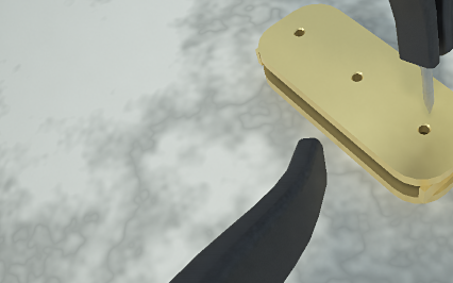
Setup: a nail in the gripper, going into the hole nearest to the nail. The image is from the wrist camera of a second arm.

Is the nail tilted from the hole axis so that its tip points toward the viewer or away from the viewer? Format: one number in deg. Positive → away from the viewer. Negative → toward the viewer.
-10

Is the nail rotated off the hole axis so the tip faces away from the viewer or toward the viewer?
Toward

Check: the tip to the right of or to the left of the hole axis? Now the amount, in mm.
Right, 1.9 mm

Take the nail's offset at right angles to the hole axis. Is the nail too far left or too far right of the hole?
right

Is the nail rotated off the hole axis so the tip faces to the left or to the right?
Right

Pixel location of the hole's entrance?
[424, 129]

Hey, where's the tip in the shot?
[430, 112]

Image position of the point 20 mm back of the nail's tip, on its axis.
[427, 75]

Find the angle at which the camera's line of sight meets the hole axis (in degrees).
35°

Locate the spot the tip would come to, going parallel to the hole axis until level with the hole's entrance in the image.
[428, 126]

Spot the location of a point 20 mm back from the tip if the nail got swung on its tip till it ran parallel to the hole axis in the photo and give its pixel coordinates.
[432, 81]

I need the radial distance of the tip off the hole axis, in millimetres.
2.5 mm
